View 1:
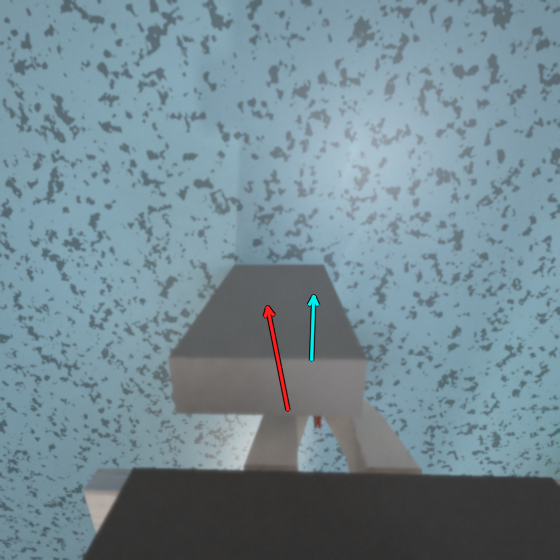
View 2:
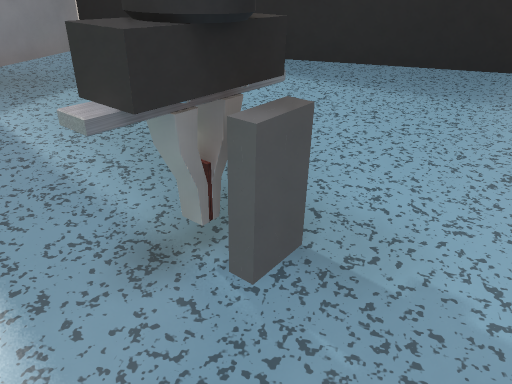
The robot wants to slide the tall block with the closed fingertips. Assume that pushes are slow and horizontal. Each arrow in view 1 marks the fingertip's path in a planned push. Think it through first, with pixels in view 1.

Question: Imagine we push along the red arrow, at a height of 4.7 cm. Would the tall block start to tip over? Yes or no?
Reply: Center of mass: [275, 313]
Path: [287, 409] to [267, 307]
The push is 4.7 cm up, and the edge of the base is 0.8 cm past the center of mass.
Tipping takes table friction over about 0.2, and most tables have more.
Answer: Yes
